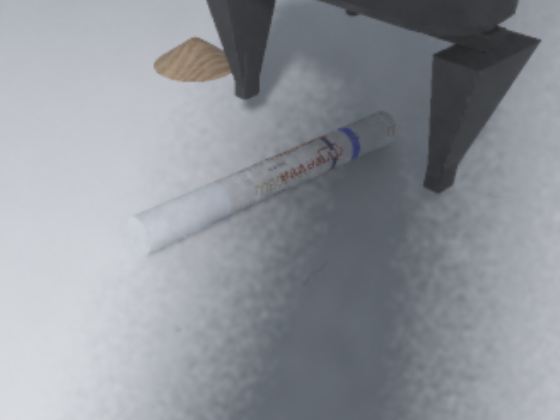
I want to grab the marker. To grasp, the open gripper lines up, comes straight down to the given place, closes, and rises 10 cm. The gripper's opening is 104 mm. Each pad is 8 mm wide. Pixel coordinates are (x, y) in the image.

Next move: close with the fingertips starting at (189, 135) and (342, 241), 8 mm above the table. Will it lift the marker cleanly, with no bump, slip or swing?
Yes
